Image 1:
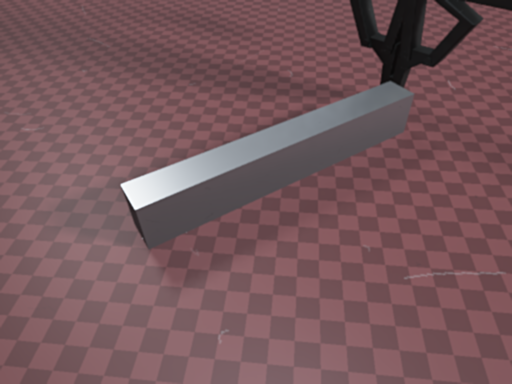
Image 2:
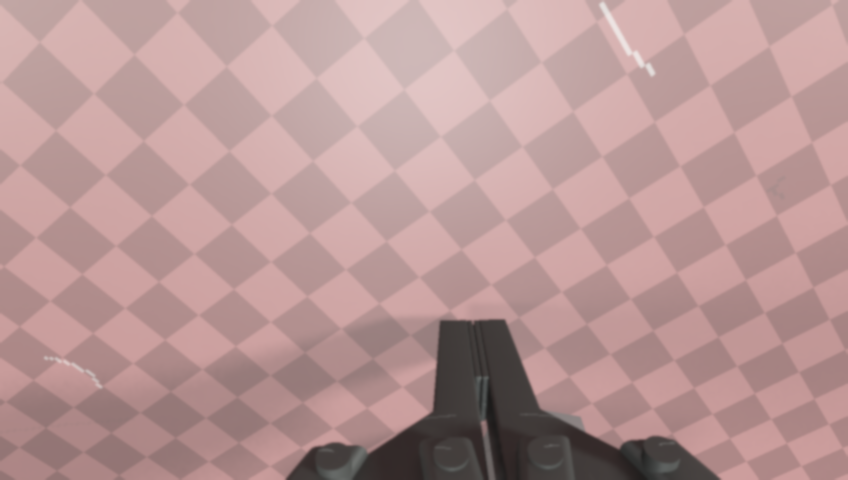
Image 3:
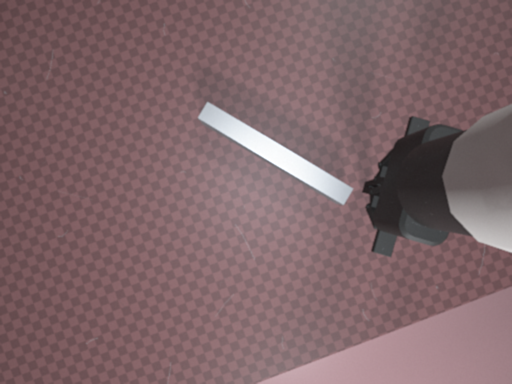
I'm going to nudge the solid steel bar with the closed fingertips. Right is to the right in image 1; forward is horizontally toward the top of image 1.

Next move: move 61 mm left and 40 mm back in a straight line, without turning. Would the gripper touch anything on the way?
Yes.
